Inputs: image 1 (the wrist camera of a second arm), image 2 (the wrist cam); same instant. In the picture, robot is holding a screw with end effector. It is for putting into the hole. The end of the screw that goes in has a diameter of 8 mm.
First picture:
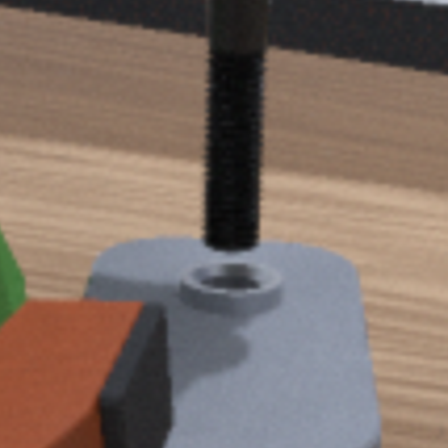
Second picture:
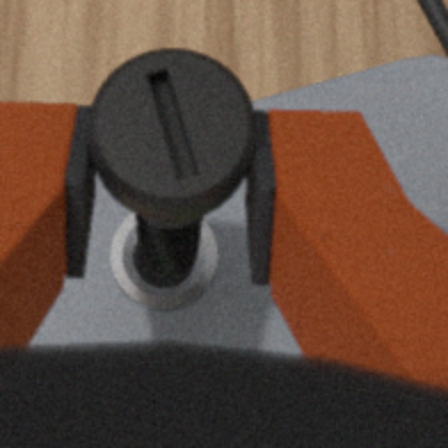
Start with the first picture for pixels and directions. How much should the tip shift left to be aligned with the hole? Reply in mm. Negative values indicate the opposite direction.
0

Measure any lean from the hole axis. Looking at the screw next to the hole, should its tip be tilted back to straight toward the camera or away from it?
Its tip should be tilted back toward the camera.
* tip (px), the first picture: (230, 243)
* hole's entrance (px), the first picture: (231, 276)
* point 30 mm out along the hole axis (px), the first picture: (239, 60)
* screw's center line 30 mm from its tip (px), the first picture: (237, 24)
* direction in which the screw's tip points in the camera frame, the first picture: [-0.08, 0.92, 0.39]
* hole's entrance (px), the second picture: (164, 254)
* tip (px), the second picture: (168, 248)
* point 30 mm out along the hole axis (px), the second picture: (156, 200)
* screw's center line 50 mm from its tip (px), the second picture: (171, 130)
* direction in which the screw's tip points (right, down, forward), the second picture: [0.03, 0.31, 0.95]
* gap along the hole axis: 5 mm
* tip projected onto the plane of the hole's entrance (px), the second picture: (169, 255)
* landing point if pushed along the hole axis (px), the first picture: (229, 277)

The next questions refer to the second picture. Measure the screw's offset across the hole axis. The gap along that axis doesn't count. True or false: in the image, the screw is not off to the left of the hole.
True
